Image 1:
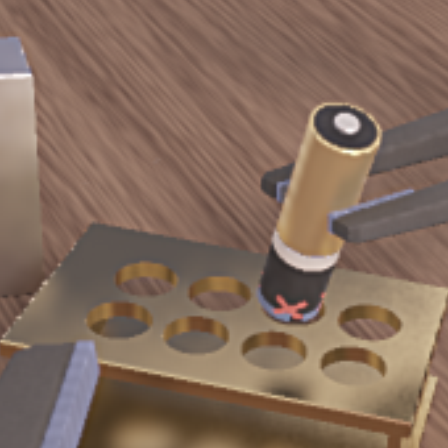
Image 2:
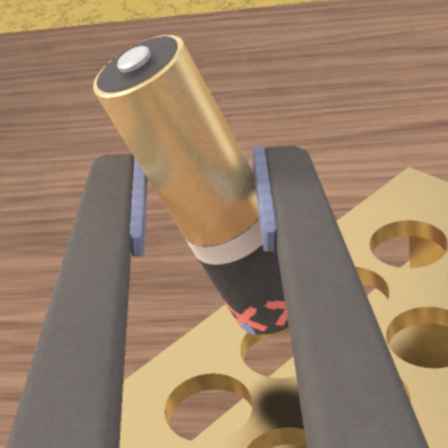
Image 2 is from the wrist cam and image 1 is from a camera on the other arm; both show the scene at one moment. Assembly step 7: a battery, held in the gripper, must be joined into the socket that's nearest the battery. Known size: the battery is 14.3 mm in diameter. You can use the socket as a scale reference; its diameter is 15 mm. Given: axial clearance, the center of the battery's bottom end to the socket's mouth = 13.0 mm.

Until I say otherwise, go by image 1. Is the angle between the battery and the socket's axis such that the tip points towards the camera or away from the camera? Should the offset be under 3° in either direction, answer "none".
away
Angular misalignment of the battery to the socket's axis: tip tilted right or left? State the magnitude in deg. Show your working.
Tip at (288, 298)
50 mm back along its center line: (345, 126)
If it were straight, that would be at (303, 86)
The difference has a component of 44.1 px right
At about 5.15 px/mm, that's 44.1 / 5.15 = 8.6 mm
Its top leans asin(8.6 / 50) = 10° that way, so its tip points left
=> left, 10°
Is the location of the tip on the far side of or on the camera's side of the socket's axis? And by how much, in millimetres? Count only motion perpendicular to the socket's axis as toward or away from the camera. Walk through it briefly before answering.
Image 1: tip at (288, 298), socket at (274, 350)
Image 2: tip at (275, 303), socket at (281, 346)
Let g be the gap along the axis, d the offset away from image 1's camera, and s the offset to the right in image 1
s ≈ 2.4 mm
In image 1 it looks 11.6 mm out along the axis: 0.81 g + 0.58 d = 11.6
In image 2 it looks 7.1 mm out along the axis: 0.71 g - 0.42 d - 0.57 s = 7.1
Solving: g = 13.0 mm, d = 1.8 mm
=> far side, 1.8 mm
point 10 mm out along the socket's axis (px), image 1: (276, 313)
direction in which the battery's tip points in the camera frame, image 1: [-0.25, 0.62, 0.74]
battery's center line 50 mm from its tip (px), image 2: (136, 63)
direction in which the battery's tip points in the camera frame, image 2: [0.46, 0.74, 0.49]
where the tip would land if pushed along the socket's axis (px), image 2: (283, 358)
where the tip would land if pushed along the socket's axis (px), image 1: (285, 346)
